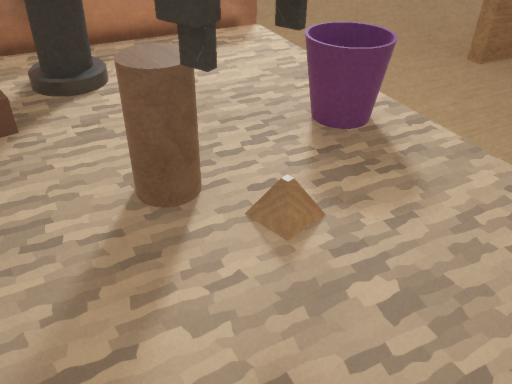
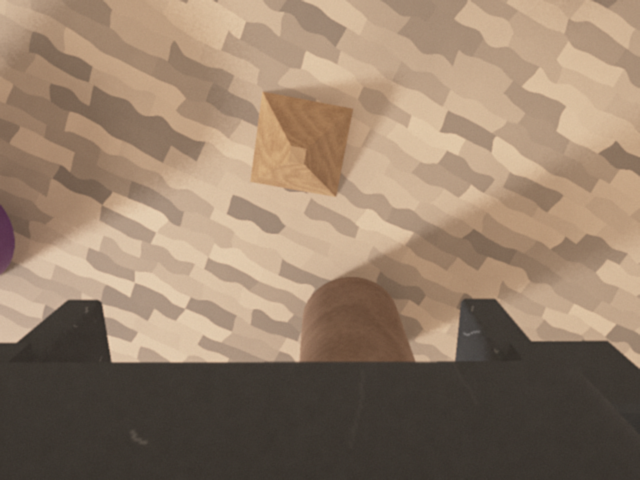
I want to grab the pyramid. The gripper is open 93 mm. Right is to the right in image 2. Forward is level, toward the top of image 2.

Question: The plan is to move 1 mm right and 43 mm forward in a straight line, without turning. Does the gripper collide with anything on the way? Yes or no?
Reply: No
